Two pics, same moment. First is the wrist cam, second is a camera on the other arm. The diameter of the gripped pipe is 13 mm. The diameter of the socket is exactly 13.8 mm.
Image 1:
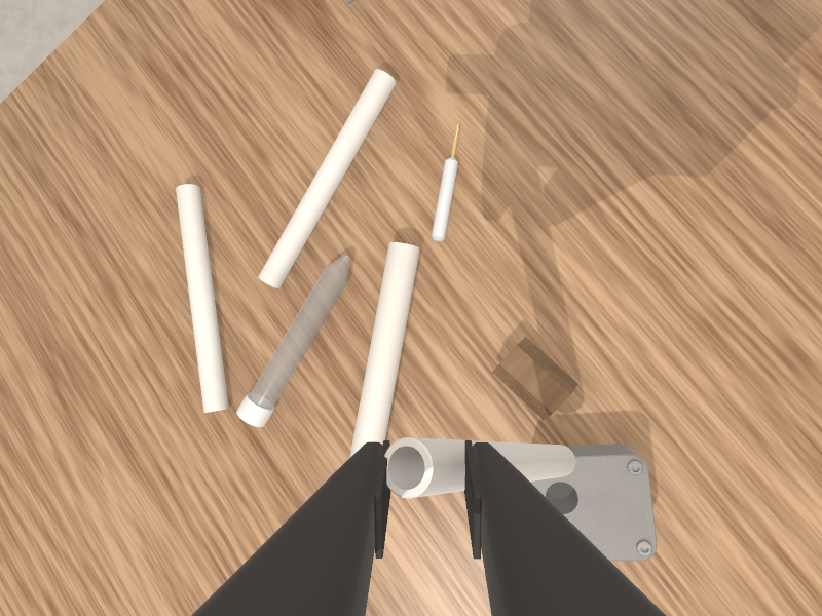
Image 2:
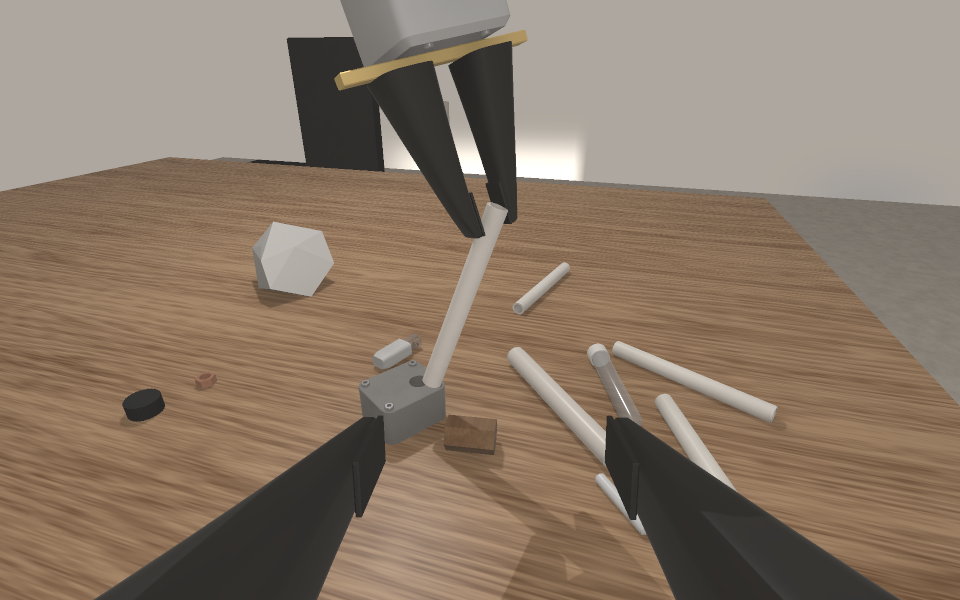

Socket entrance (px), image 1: [561, 498]
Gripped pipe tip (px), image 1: [560, 460]
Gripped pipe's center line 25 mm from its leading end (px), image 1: [542, 461]
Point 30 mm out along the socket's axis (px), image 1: [565, 518]
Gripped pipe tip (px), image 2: [431, 381]
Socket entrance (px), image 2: [418, 381]
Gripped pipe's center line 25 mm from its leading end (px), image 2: [443, 351]
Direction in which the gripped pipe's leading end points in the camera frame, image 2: [-0.34, 0.86, 0.38]
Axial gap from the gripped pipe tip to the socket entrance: 9.8 mm
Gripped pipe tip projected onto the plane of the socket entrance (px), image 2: [432, 393]
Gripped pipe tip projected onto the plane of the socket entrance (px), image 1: [558, 456]
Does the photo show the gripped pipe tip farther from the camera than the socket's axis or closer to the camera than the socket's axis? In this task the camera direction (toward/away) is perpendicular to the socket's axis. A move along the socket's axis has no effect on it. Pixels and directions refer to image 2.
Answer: Closer
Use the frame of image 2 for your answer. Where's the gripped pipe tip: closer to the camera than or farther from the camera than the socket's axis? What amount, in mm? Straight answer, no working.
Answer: 15.3 mm closer
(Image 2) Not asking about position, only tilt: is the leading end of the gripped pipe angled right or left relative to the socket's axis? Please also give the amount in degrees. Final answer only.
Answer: 20° left
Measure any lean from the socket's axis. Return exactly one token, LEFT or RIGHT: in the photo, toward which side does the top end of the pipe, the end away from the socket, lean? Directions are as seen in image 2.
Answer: RIGHT
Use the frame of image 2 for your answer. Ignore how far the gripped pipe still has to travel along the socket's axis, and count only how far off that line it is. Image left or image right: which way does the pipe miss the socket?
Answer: Image right
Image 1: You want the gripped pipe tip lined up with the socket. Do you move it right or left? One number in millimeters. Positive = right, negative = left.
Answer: +0.8
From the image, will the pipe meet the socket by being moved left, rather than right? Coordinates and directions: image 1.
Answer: No
